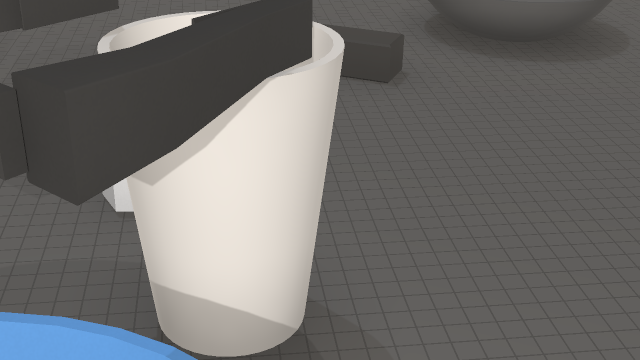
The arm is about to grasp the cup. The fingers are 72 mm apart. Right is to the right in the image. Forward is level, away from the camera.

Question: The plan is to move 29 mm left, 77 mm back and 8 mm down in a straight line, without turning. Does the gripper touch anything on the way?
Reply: No.
